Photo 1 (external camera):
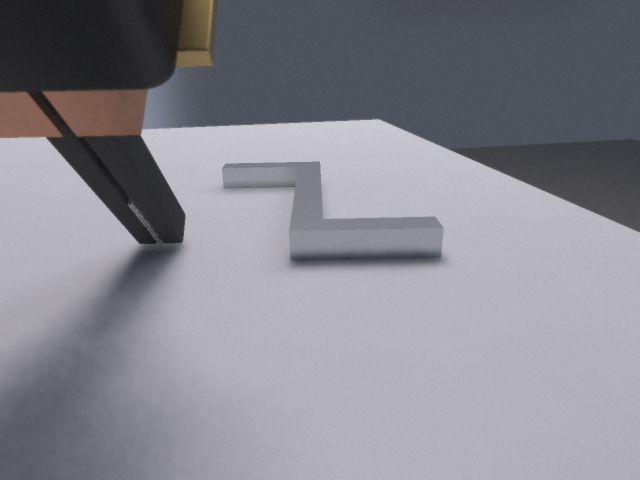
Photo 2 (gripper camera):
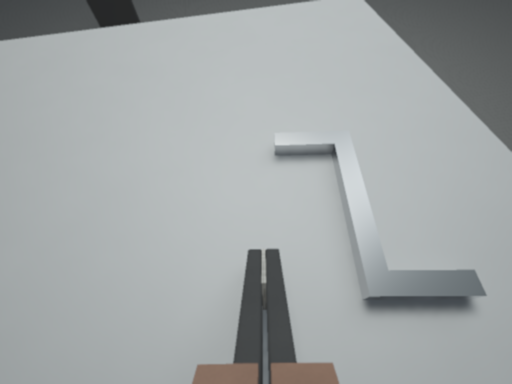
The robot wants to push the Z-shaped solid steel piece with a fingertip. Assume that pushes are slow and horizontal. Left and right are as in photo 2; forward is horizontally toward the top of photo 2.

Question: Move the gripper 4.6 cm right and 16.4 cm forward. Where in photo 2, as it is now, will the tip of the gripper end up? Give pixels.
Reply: (304, 105)

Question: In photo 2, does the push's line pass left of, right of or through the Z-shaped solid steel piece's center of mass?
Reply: Left of it

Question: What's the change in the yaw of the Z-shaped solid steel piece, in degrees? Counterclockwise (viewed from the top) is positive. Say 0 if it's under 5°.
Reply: -22

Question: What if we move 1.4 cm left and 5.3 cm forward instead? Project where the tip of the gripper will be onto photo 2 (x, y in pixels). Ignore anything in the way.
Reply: (245, 196)
